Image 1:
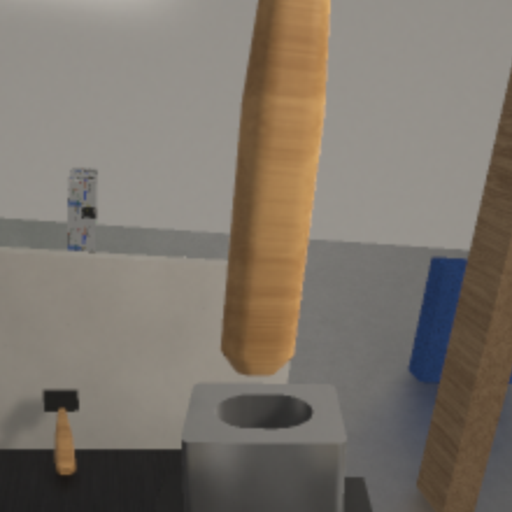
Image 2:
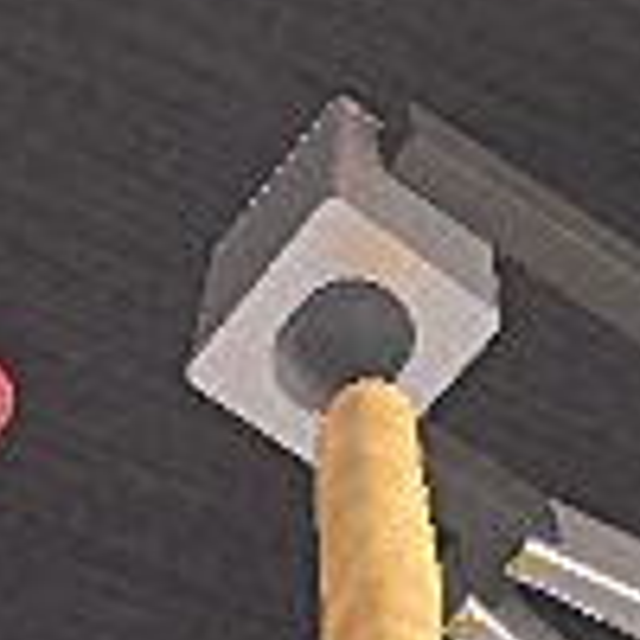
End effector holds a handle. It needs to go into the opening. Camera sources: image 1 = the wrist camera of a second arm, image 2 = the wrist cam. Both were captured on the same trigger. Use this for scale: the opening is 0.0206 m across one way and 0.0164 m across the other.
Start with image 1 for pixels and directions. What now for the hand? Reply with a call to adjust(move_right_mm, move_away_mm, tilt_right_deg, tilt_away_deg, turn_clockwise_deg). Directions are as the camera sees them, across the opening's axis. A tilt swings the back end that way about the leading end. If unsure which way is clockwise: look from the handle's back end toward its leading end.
adjust(1.9, 4.9, -5, 0, 14)
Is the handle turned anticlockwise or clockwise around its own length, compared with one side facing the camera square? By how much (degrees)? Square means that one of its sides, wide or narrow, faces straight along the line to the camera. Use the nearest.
anticlockwise, 16 deg
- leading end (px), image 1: (255,369)
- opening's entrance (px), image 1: (264,410)
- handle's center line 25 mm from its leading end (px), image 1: (268,246)
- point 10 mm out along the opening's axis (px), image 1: (264,367)
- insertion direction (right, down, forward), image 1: [0.00, 0.93, 0.36]
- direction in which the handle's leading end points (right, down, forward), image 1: [-0.10, 0.93, 0.36]
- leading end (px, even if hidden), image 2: (362,420)
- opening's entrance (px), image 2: (342,348)
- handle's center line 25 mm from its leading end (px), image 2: (371,509)
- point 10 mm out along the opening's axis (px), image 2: (340,383)
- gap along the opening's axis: 11.5 mm
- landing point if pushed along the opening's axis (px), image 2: (363,379)
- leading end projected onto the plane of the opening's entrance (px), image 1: (255,421)
